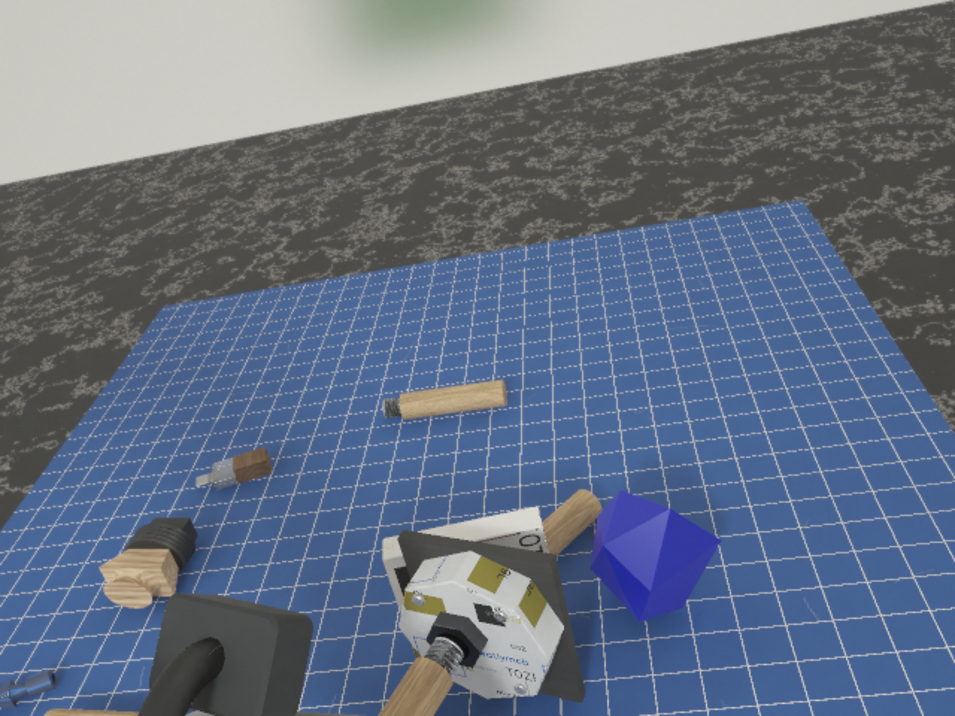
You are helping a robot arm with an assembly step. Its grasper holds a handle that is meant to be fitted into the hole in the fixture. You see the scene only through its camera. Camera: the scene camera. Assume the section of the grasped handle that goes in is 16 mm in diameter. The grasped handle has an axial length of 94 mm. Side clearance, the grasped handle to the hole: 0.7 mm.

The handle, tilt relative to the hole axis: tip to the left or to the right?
Right
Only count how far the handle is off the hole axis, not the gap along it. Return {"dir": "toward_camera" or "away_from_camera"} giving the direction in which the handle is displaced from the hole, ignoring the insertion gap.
{"dir": "toward_camera"}
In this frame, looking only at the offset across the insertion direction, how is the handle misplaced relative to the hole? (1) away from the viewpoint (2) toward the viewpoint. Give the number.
2
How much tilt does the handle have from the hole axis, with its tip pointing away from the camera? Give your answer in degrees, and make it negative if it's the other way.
-6.5
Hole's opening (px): (452, 646)
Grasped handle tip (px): (449, 647)
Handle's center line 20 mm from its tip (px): (427, 682)
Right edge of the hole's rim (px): (468, 656)
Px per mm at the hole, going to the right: 2.2
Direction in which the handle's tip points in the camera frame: [0.49, -0.58, 0.65]
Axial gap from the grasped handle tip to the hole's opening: 0.0030 m
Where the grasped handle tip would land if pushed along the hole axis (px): (452, 642)
